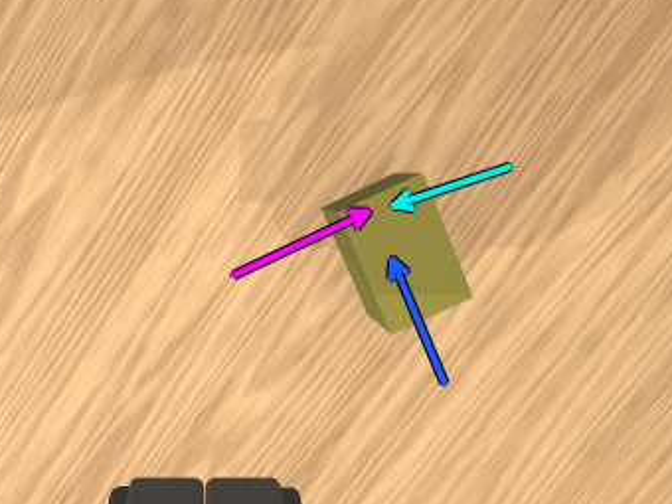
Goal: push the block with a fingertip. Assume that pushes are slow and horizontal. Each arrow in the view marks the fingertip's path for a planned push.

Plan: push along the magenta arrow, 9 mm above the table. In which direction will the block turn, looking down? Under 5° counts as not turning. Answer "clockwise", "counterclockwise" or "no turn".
clockwise
